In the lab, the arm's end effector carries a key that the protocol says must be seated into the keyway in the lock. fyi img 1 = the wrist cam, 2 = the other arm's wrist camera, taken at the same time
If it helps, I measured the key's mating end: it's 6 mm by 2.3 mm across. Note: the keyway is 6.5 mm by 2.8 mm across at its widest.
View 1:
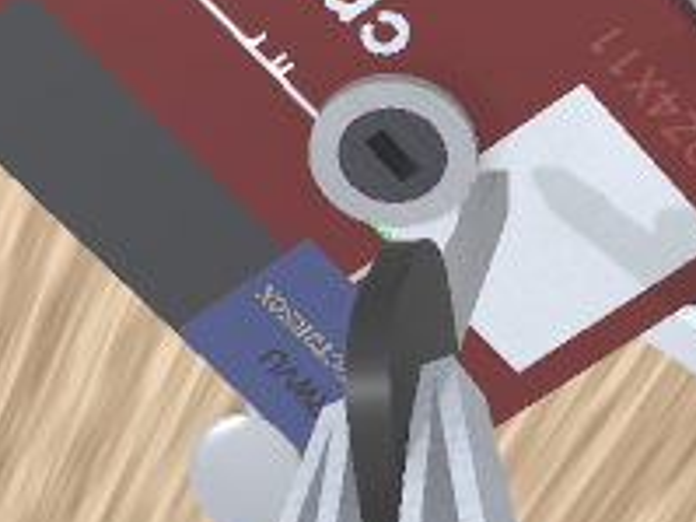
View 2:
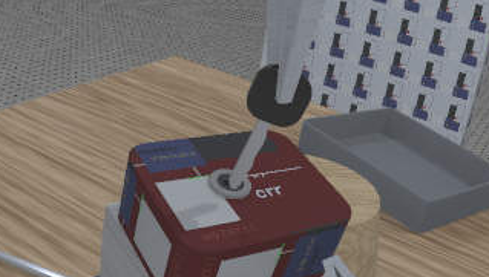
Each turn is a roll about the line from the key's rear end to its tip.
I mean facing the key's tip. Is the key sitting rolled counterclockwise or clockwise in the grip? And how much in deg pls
counterclockwise, 21°
